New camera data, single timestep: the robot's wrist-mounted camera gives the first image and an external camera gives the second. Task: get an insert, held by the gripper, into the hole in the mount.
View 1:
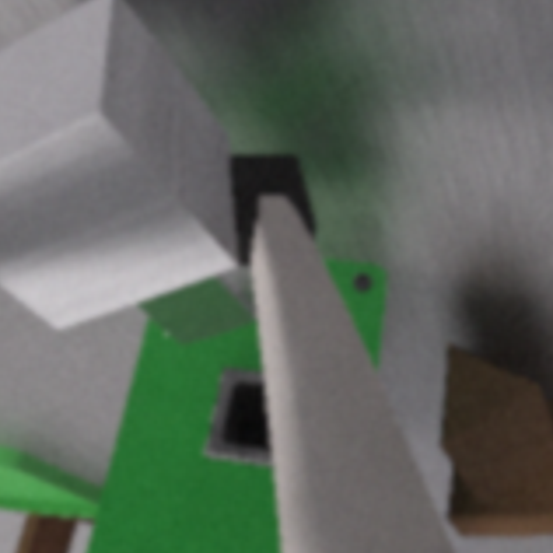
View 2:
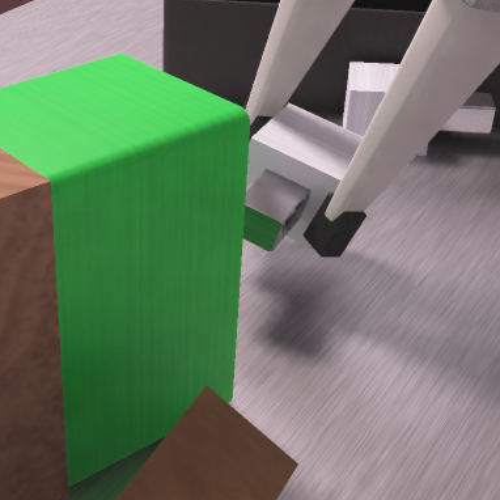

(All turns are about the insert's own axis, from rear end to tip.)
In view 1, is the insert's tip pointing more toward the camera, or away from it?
Away

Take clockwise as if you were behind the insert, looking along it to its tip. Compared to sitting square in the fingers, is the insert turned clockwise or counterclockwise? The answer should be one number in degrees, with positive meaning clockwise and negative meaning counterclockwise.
3

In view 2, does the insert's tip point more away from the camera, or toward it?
Toward

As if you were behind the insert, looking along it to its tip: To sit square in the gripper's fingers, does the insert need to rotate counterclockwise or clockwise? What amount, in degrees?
Counterclockwise, 3 deg
